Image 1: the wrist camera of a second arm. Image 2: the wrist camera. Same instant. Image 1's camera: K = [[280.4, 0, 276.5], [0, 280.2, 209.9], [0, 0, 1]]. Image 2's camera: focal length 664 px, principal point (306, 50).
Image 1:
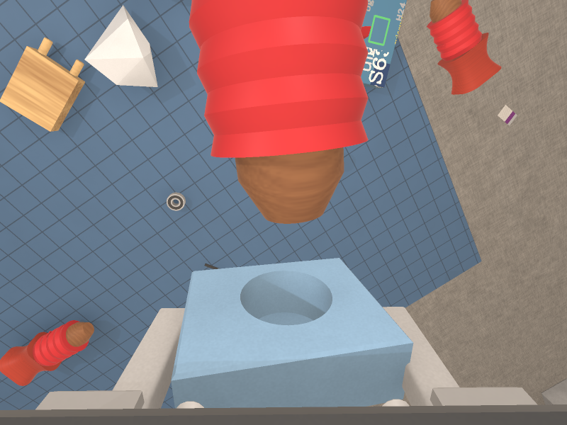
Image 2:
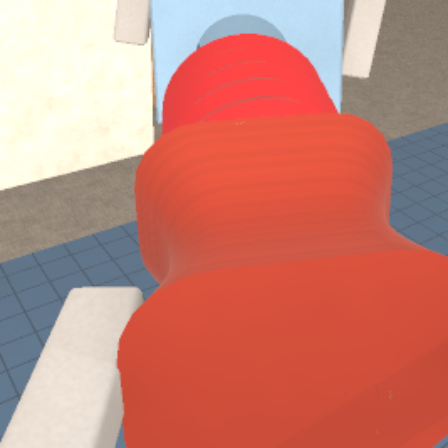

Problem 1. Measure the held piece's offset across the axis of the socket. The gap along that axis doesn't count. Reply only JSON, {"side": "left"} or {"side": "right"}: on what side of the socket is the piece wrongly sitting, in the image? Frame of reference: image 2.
{"side": "left"}
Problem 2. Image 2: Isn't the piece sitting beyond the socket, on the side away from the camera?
No
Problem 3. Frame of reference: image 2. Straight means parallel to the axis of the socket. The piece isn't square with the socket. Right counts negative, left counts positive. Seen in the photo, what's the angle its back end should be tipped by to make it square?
6°
